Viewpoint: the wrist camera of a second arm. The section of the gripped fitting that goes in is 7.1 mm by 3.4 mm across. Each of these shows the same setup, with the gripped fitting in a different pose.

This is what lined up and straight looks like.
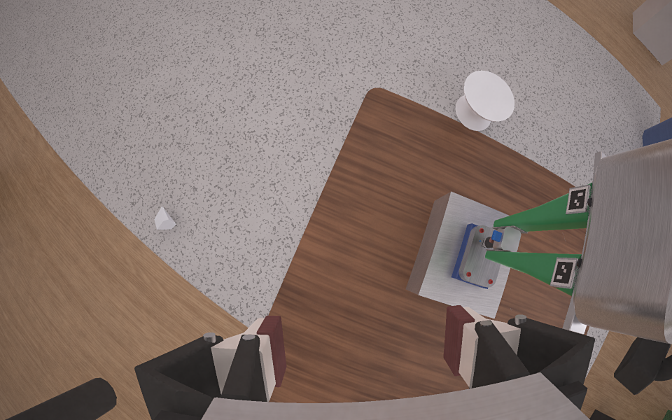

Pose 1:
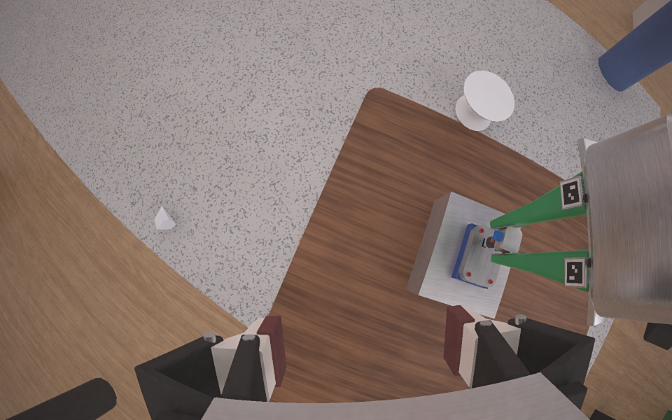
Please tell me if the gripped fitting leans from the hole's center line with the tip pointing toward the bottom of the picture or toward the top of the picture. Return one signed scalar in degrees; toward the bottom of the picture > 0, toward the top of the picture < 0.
0.0
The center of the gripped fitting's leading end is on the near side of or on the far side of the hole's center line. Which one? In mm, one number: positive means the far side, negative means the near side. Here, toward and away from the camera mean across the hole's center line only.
0.0
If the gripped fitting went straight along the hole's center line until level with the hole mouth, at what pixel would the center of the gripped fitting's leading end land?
(484, 242)

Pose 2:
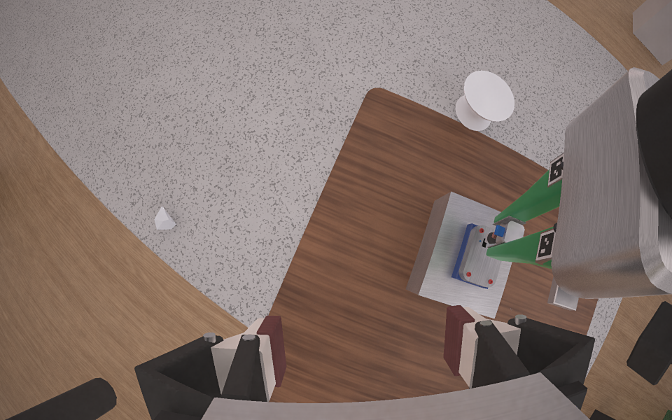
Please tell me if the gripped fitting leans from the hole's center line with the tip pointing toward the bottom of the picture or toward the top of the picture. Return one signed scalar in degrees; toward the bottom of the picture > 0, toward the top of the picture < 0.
0.0
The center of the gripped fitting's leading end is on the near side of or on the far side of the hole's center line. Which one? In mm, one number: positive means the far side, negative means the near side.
-0.9
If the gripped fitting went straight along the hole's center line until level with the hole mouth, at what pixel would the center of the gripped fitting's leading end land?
(483, 239)

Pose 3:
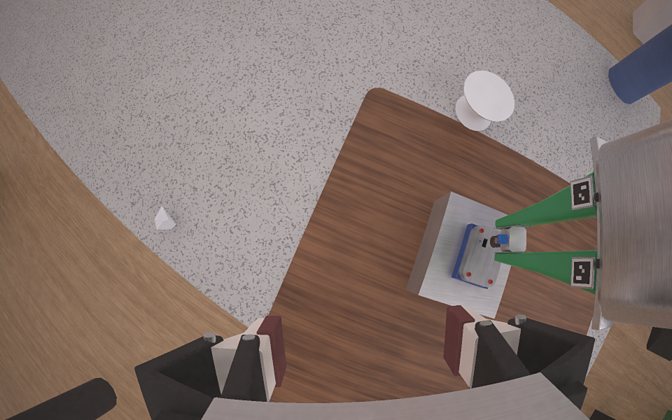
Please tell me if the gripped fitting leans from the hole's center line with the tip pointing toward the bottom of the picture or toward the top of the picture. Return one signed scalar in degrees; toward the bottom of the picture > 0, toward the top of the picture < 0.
-0.3
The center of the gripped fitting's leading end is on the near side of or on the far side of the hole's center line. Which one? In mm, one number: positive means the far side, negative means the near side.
0.1
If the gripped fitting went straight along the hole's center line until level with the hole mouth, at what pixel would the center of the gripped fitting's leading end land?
(484, 242)

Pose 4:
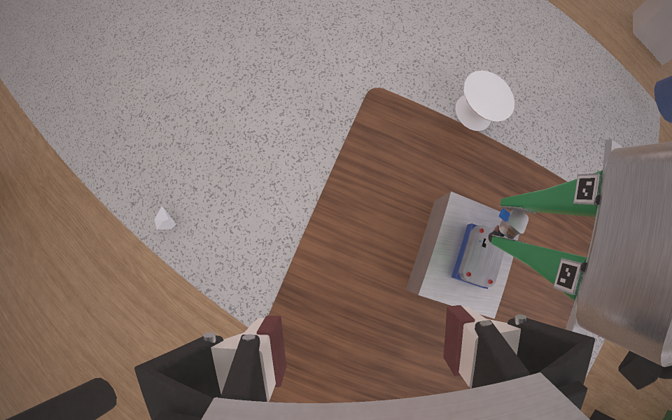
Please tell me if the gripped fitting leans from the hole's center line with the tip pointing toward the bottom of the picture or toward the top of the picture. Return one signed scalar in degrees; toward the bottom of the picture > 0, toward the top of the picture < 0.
15.7
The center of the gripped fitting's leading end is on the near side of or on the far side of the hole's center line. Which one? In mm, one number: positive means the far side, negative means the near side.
-3.5
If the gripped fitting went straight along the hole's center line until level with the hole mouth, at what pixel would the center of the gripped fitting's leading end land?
(481, 241)

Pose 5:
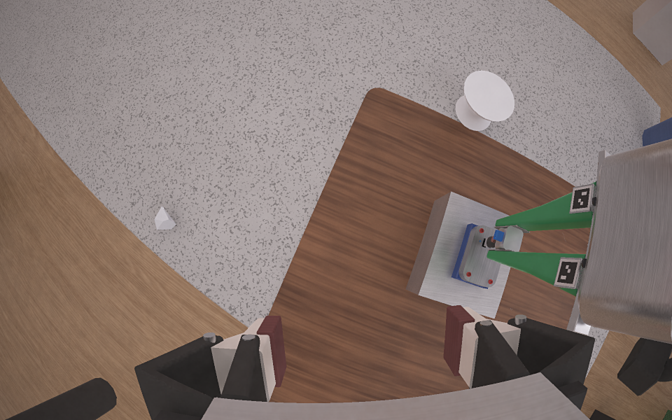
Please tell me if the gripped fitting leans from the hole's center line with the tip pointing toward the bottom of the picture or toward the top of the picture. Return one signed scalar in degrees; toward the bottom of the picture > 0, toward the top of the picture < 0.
0.0
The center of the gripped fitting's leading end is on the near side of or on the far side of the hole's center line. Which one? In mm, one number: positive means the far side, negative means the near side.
0.0
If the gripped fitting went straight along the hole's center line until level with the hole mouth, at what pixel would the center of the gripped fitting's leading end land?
(484, 242)

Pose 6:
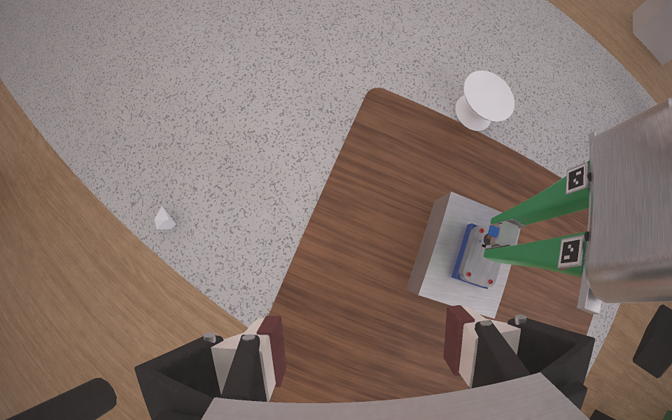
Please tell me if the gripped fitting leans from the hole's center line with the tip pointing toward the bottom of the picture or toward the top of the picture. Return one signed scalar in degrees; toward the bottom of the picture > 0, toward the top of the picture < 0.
1.7
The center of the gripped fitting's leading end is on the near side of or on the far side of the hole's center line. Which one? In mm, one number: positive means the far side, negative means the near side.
-3.8
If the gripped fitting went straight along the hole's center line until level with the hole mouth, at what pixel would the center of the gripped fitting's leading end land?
(480, 240)

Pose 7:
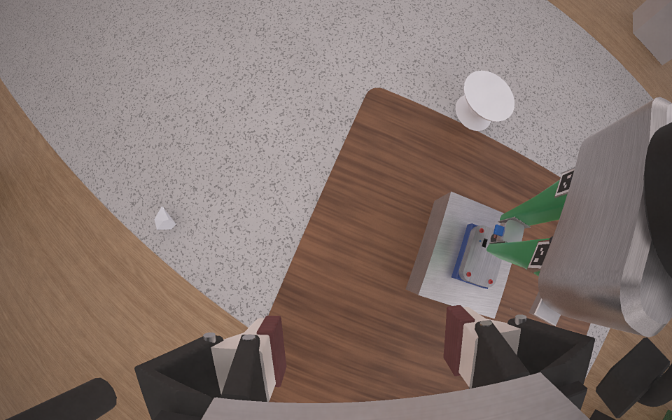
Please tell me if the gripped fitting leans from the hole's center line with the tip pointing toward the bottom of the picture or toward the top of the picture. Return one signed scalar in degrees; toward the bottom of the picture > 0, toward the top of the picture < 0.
3.6
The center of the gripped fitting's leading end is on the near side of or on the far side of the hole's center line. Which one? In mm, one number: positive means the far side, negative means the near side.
2.8
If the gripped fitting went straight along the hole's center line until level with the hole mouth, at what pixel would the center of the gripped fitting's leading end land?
(487, 240)
